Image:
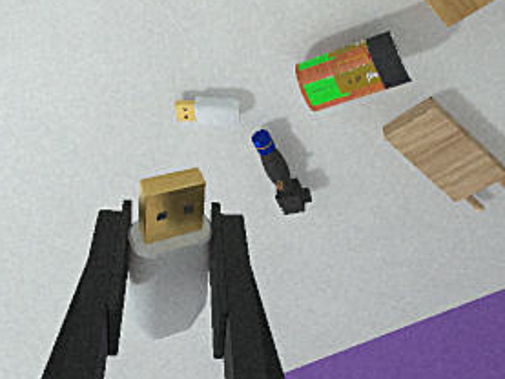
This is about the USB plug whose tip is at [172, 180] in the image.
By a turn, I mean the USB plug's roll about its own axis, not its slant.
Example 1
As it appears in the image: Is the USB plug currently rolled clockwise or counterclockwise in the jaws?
Counterclockwise
